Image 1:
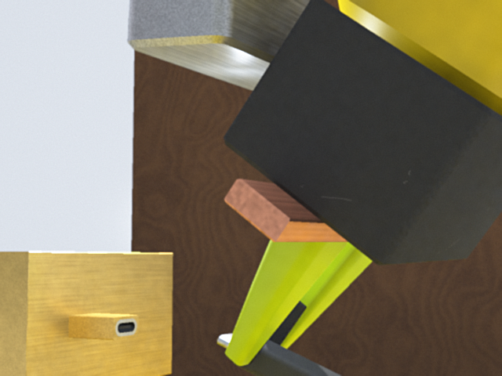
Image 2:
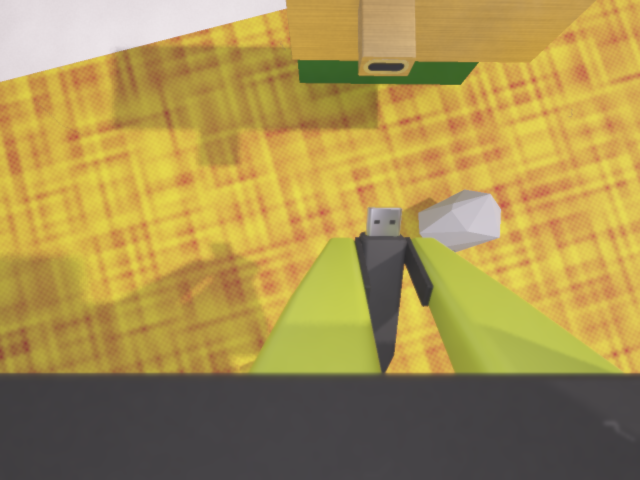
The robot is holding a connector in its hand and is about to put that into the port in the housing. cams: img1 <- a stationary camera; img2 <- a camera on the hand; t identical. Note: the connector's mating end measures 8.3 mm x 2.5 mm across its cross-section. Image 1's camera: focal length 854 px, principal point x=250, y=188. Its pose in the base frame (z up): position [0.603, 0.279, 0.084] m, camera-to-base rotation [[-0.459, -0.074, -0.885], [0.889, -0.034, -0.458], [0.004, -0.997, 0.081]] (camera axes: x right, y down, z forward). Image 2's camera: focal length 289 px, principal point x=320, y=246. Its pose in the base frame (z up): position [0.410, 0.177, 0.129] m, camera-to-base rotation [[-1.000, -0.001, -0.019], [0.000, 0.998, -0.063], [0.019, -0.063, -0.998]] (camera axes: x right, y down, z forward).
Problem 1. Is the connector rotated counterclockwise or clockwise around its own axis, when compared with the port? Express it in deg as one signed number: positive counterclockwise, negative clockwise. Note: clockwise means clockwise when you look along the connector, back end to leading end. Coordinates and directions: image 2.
+1
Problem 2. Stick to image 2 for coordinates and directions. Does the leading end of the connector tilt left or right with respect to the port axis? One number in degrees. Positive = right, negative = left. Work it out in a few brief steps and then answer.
Leading end at x=384, y=207
30 mm back along its center line: x=375, y=318
If it were straight, that would be at x=386, y=336
The difference has a component of 11.9 px left
At about 4.1 px/mm, that's 11.9 / 4.1 = 2.9 mm
Its back end leans asin(2.9 / 30) = 6° that way, so its leading end points right
Final answer: +6
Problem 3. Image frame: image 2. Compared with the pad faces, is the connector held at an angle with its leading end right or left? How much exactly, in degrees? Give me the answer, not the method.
right, 1°
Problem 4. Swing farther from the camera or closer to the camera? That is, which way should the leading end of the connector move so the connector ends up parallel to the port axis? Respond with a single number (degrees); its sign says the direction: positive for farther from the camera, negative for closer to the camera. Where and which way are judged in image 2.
+21
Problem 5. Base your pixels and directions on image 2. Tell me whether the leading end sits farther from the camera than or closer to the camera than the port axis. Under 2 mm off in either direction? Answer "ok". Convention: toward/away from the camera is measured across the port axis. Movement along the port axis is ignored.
ok
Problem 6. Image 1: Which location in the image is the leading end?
x=224, y=338
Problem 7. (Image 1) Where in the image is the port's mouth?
x=126, y=327
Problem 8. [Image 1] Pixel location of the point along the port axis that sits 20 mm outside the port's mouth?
x=184, y=330
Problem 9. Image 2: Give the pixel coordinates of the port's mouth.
x=386, y=66
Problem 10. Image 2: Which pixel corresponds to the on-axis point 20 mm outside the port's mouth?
x=387, y=148
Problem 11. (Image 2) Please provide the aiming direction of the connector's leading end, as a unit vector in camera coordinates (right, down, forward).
[0.01, -0.95, -0.30]
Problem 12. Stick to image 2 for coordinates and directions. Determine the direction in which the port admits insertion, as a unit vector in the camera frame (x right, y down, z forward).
[0.00, -1.00, 0.06]
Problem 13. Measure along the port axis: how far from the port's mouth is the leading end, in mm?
33.4 mm
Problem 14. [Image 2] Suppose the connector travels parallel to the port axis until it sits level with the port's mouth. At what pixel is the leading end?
x=382, y=71
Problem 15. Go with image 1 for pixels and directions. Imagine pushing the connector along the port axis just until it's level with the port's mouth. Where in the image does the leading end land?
x=125, y=333
